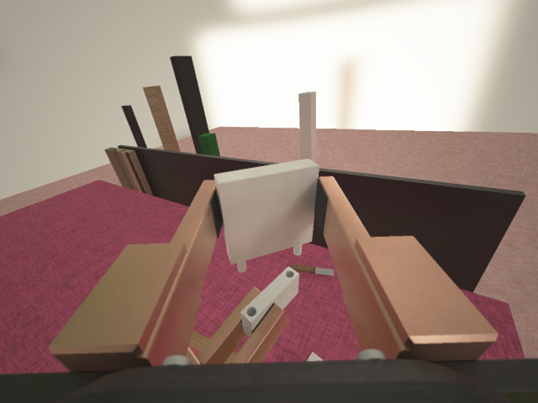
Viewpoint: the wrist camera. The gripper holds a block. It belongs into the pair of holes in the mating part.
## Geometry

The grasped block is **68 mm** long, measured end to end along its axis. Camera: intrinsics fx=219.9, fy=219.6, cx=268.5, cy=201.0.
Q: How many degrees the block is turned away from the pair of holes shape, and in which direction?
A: 27° clockwise
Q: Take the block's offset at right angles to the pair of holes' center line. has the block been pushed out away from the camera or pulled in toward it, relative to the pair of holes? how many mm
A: pushed out away from the camera, 7.2 mm
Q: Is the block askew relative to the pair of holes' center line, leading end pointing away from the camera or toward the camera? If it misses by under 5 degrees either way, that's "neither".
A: neither
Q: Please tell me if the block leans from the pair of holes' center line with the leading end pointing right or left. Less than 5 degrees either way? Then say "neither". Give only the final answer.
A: neither
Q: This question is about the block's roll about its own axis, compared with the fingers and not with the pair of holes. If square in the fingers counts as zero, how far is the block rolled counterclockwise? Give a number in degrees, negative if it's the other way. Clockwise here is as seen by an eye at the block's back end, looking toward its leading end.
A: 20
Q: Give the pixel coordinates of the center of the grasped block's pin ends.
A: [270, 261]
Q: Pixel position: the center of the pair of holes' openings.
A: [272, 291]
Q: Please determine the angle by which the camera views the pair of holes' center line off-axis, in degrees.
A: 36
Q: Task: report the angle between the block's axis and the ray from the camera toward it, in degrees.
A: 43
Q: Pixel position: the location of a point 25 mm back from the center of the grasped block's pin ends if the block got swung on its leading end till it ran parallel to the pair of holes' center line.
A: [269, 233]
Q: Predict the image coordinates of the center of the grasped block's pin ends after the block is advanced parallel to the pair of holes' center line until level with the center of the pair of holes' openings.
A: [271, 282]
